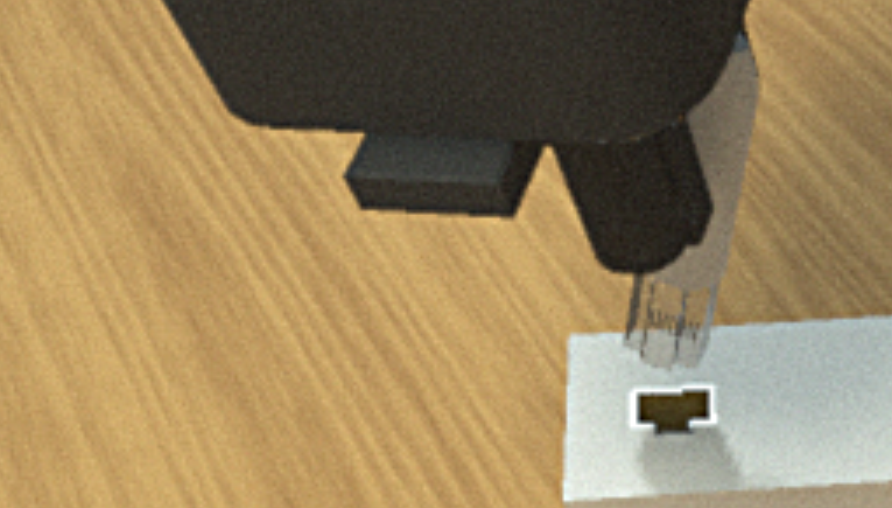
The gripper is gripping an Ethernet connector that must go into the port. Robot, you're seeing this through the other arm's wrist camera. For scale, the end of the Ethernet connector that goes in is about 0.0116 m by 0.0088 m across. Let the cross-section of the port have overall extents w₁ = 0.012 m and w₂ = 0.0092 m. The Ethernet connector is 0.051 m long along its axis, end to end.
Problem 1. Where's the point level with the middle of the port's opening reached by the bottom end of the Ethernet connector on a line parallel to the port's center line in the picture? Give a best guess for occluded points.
(670, 392)
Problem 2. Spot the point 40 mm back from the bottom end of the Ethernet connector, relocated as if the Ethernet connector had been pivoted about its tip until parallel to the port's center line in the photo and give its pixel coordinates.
(640, 132)
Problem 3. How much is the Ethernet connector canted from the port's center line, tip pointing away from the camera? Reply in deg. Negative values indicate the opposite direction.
-7
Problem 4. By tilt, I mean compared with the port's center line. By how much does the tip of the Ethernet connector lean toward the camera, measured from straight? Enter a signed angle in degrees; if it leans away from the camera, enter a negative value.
7°
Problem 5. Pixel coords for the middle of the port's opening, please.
(673, 406)
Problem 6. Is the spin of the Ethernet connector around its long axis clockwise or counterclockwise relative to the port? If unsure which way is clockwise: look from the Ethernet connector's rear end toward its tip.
clockwise
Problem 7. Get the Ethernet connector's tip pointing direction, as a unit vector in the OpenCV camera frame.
[-0.18, 0.73, 0.65]
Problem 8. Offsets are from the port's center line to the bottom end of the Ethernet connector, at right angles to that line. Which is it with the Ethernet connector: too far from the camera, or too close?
Too far from the camera, 3 mm.
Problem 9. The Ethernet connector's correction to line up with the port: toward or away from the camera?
Toward
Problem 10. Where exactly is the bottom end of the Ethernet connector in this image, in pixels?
(665, 348)
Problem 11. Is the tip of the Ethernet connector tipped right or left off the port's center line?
left
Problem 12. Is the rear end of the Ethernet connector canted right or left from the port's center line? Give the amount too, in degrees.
right, 13°
